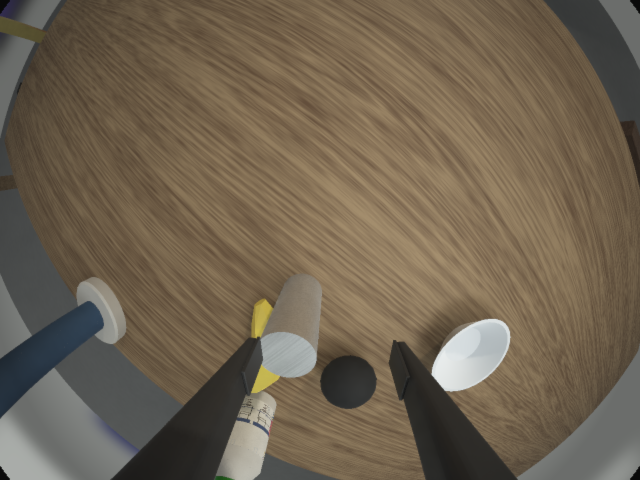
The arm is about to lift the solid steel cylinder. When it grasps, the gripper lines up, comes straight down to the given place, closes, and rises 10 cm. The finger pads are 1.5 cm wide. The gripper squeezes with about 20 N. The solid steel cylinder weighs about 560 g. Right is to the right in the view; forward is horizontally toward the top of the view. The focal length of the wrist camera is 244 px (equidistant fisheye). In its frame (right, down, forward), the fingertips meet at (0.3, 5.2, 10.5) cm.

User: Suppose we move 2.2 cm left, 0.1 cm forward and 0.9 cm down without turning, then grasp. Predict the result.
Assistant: The fingers miss it, and close on air.

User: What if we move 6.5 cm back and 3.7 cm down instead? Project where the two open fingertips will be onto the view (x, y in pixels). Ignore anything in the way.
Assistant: (284, 384) and (367, 386)

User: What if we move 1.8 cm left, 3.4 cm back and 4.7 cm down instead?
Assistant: (259, 342) and (345, 347)

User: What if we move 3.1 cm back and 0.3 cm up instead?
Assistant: (268, 393) and (382, 397)

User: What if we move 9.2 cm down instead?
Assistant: (290, 278) and (366, 280)

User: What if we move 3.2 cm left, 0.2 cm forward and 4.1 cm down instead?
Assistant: (229, 301) and (324, 307)

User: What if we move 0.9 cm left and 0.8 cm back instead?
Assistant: (245, 359) and (369, 365)

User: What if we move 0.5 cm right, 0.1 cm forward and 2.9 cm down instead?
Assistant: (282, 317) and (388, 319)

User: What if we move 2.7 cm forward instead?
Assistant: (255, 299) and (398, 303)
